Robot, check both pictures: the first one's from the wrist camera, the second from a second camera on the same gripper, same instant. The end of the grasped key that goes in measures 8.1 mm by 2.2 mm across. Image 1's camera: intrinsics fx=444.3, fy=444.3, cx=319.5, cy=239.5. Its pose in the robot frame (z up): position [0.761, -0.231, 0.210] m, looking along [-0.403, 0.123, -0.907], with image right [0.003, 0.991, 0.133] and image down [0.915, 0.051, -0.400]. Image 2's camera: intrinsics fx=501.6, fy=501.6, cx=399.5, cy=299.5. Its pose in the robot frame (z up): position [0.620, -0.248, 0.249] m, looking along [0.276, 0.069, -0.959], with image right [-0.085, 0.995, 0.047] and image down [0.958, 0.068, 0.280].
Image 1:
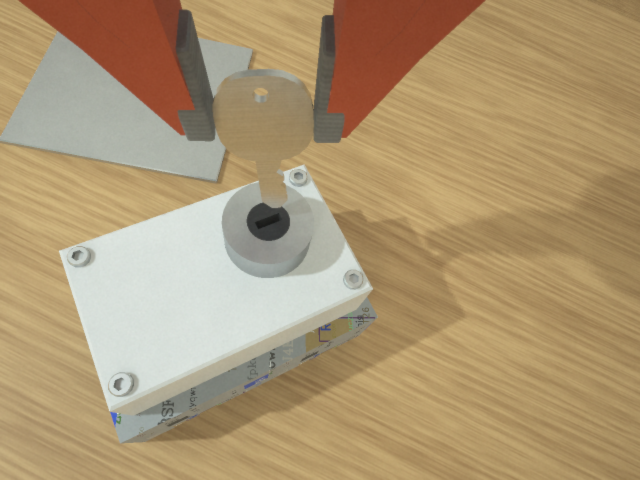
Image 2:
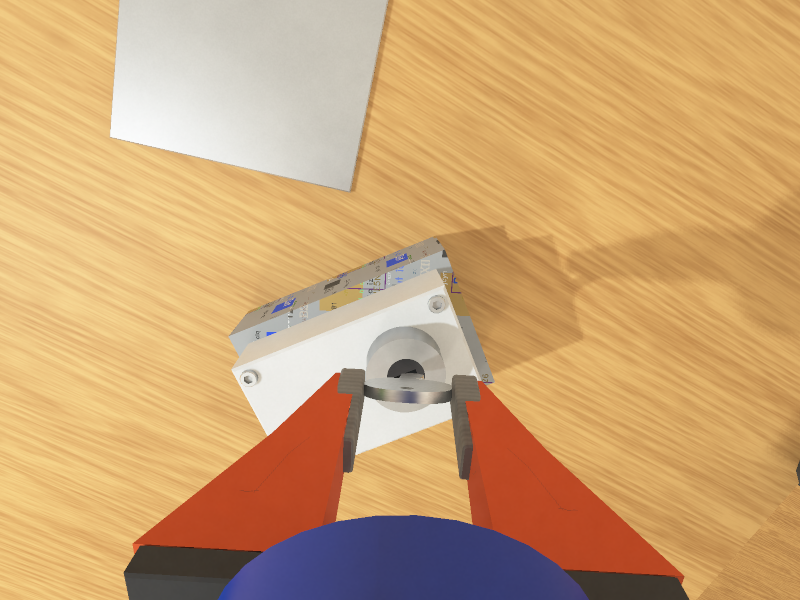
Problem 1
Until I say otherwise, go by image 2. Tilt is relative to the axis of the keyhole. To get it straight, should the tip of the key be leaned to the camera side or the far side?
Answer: Lean it 19° to the camera side.
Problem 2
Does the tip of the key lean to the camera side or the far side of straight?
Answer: It leans to the far side, by 19°.
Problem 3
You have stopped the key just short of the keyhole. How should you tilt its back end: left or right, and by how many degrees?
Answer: Right, 4°
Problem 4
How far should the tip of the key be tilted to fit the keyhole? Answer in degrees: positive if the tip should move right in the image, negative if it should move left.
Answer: -4°
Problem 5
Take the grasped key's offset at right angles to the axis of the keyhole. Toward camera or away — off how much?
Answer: 2 mm toward the camera.
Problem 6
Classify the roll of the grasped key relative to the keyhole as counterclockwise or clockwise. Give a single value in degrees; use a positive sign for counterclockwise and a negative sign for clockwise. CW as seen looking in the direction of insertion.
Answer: -25
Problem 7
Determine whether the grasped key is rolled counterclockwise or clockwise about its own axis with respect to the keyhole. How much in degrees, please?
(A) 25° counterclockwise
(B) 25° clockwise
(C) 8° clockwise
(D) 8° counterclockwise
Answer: B
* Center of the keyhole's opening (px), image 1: [268, 221]
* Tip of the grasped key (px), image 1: [276, 205]
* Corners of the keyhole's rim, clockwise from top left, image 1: [254, 222], [278, 213], [282, 219], [258, 229]
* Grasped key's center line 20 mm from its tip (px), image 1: [269, 154]
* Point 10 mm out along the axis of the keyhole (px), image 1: [269, 206]
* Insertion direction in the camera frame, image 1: [-0.13, 0.40, 0.91]
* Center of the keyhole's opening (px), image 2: [406, 376]
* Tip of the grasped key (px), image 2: [413, 376]
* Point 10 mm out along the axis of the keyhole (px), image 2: [407, 388]
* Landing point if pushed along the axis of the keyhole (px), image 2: [412, 369]
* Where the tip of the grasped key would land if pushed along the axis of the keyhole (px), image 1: [275, 213]
